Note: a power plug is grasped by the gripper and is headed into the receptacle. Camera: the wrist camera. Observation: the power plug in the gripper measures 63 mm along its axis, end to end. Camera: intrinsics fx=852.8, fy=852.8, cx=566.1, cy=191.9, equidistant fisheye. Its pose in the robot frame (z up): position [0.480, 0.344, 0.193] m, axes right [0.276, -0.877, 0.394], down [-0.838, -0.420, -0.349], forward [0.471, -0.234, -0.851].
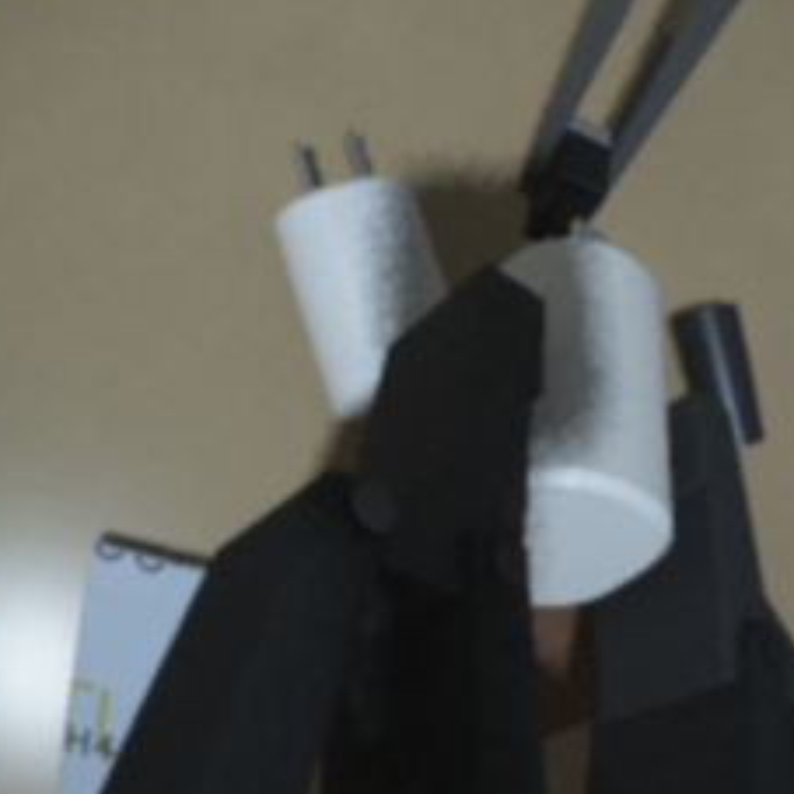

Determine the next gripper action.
Tilt the power plug's back end 2° away from the camera, pivoting on its tip. Roll it 7° counterclockwise, as seen from its back end. Shift the power plug 1.4 mm left and 3.9 mm away from the camera. Then guide it straight in.
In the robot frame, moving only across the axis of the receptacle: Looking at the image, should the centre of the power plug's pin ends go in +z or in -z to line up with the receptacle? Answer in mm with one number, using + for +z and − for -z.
-3.6
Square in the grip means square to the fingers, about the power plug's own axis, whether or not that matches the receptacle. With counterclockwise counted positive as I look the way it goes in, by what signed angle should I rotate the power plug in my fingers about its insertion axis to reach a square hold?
-6°
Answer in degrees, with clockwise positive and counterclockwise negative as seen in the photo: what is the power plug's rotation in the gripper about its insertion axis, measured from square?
-6°
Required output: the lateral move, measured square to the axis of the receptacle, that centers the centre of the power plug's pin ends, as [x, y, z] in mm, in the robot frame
[-1.9, -0.3, -3.6]
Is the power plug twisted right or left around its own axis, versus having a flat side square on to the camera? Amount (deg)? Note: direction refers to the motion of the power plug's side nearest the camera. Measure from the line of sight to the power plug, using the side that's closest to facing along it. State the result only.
right, 33°
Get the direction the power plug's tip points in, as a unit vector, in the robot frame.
[0.86, 0.00, -0.50]
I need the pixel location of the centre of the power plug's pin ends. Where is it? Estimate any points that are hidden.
[568, 251]
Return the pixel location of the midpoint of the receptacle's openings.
[564, 216]
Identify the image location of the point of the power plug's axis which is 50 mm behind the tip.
[553, 474]
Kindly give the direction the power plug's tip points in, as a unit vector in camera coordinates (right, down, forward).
[0.04, -0.55, 0.83]
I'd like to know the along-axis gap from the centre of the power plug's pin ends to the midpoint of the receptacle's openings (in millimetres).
15.1 mm
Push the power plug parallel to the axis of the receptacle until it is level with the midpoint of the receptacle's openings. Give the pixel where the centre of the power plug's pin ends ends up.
[572, 201]
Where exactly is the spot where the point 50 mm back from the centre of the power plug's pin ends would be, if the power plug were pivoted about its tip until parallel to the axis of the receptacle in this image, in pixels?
[545, 482]
